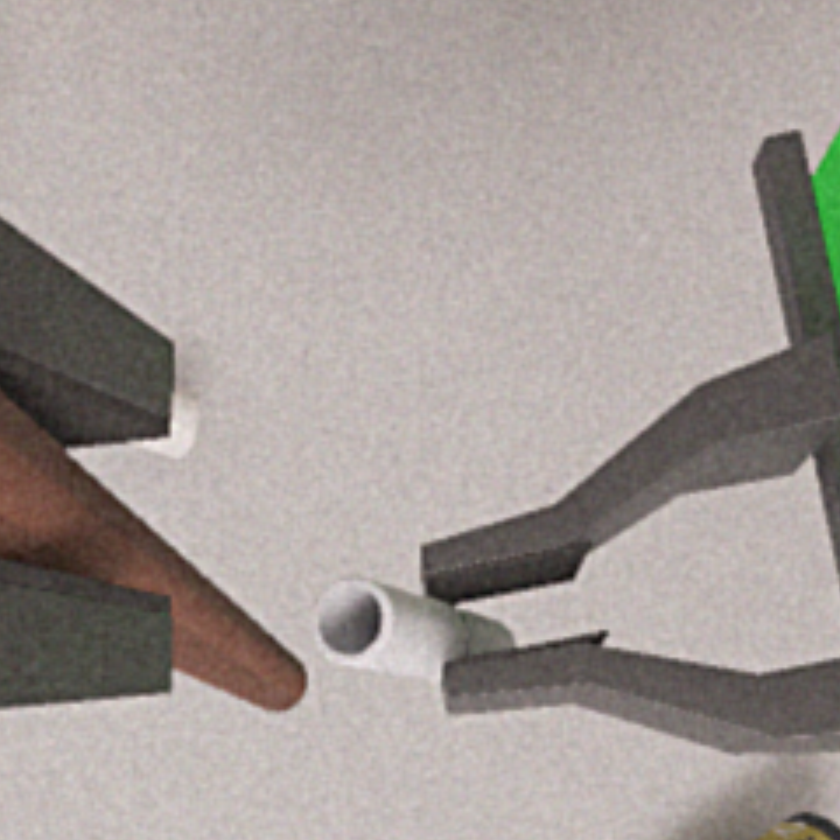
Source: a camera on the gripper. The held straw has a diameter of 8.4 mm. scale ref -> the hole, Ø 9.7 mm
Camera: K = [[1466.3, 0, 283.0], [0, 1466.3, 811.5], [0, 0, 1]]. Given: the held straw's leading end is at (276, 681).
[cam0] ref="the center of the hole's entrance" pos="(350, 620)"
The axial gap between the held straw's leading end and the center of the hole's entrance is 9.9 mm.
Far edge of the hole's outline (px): (318, 614)
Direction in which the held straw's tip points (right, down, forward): [0.11, -0.01, 0.99]
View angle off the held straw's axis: 8 deg
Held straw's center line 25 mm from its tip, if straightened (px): (181, 668)
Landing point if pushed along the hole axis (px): (308, 685)

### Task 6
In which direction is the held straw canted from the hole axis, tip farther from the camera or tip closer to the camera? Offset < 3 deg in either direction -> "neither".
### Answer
Farther

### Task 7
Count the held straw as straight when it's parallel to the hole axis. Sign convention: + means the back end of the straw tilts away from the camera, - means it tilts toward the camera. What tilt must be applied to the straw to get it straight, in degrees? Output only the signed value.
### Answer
+19

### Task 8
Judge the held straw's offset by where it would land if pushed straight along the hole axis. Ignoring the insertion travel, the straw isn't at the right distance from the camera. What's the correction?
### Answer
Bring it closer to the camera.

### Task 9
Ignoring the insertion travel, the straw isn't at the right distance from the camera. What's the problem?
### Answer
It's too far from the camera.

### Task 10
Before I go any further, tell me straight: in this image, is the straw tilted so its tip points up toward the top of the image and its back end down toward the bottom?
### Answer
No

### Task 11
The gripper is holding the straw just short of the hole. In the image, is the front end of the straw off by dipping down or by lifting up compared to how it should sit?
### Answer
down

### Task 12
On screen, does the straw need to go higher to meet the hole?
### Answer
Yes
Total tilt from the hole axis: 20 deg
